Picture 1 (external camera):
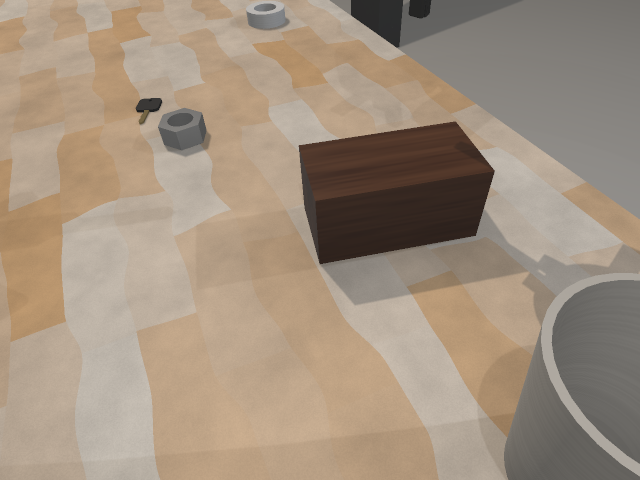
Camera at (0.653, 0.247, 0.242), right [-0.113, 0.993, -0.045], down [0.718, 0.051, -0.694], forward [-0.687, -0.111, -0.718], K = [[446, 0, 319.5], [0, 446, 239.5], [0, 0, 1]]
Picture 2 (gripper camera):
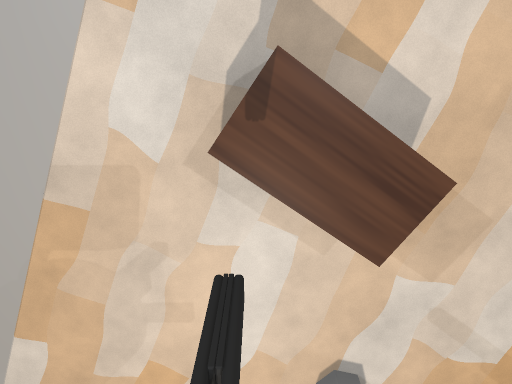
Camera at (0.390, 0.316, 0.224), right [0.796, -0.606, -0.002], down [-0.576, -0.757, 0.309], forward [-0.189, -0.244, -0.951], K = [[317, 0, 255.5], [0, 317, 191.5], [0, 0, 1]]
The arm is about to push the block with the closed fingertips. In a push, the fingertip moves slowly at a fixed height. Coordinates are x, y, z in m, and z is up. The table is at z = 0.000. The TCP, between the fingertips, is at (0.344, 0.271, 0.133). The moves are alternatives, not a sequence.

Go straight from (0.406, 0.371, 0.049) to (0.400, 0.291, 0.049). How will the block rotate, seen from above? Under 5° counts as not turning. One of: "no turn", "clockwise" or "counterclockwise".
no turn

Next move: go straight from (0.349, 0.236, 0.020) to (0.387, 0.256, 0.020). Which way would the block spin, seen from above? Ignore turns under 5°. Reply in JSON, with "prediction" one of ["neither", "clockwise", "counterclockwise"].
{"prediction": "neither"}

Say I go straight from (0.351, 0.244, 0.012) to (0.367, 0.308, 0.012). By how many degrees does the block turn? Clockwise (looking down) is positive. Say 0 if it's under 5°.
21

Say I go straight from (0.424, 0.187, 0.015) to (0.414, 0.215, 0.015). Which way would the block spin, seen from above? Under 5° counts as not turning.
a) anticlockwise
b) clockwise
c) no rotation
c

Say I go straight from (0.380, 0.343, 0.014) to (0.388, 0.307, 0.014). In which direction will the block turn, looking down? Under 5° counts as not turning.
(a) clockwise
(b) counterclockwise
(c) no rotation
c

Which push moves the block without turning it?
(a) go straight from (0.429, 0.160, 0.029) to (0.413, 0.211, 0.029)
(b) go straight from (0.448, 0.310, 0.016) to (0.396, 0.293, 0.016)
(a)

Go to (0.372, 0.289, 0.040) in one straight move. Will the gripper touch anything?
Yes

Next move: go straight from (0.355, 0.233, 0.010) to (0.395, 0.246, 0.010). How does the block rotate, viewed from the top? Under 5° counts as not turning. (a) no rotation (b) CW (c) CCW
c

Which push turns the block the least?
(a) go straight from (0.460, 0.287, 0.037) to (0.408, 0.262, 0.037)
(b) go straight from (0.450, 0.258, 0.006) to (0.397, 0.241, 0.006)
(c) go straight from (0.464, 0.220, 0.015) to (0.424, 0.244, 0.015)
(a)
